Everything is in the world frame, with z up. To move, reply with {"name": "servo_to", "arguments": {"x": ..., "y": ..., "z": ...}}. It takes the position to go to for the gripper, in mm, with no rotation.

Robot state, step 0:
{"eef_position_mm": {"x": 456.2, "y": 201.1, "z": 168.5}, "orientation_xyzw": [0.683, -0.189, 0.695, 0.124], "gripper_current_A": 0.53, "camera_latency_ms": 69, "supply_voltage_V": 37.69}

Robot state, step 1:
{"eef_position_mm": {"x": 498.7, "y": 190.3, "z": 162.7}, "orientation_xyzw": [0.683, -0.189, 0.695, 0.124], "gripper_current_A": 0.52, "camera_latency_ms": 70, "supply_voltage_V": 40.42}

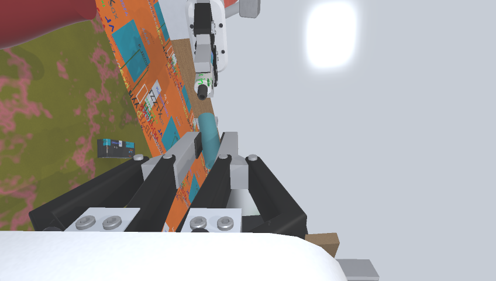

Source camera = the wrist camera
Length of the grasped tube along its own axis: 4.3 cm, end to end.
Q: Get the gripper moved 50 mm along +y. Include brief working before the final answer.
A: Now at {"x": 498.7, "y": 190.3, "z": 162.7}
Move by {"x": 0.0, "y": 50.0, "z": 0.0}
x: 498.7 + 0.0 = 498.7
y: 190.3 + 50.0 = 240.3
z: 162.7 + 0.0 = 162.7
Answer: {"name": "servo_to", "arguments": {"x": 498.7, "y": 240.3, "z": 162.7}}
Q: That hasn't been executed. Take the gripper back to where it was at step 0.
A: {"name": "servo_to", "arguments": {"x": 456.2, "y": 201.1, "z": 168.5}}
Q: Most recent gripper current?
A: 0.52 A
